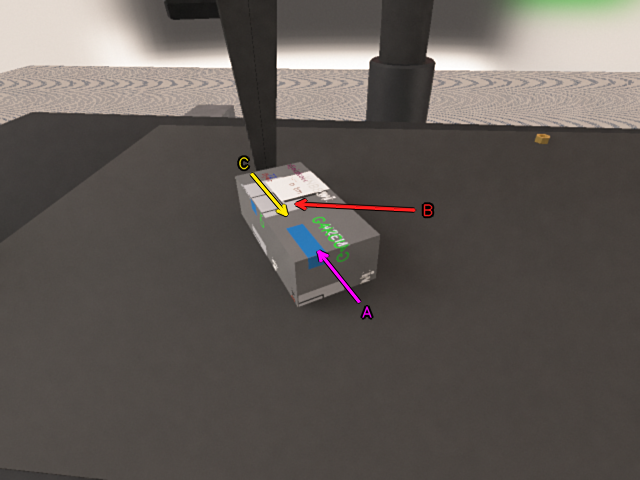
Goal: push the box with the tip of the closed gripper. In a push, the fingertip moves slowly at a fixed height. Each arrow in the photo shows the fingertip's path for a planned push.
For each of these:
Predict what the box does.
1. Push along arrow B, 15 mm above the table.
It slides, and turns counterclockwise by about 25° (seen from above).
